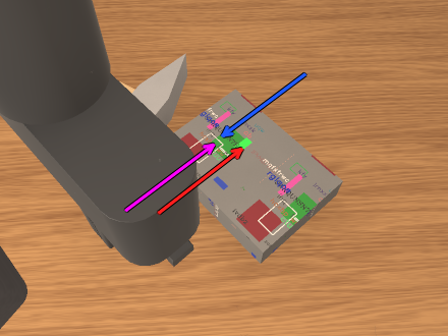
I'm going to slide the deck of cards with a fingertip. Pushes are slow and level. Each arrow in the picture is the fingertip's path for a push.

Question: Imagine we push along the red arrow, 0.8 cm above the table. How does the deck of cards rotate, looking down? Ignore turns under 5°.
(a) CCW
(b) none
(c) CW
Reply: c
